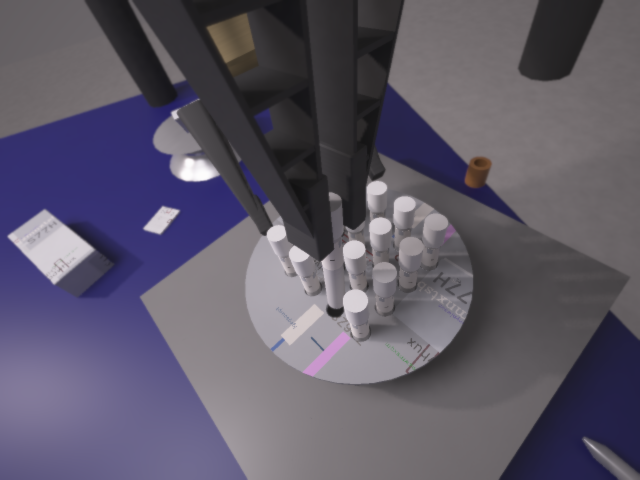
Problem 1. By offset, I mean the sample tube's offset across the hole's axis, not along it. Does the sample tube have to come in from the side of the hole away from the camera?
No

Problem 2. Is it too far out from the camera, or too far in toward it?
Too far in toward the camera, 4.9 mm.

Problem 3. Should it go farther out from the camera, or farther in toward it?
Farther out from the camera, 4.9 mm.

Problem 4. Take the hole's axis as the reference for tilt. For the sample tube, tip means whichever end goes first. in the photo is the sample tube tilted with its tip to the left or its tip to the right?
left

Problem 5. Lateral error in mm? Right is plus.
1.7 mm

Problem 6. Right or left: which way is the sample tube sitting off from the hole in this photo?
right

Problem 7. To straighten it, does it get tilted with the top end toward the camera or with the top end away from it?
Top toward

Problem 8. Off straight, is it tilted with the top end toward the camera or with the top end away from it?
Top away

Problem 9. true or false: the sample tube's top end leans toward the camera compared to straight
false
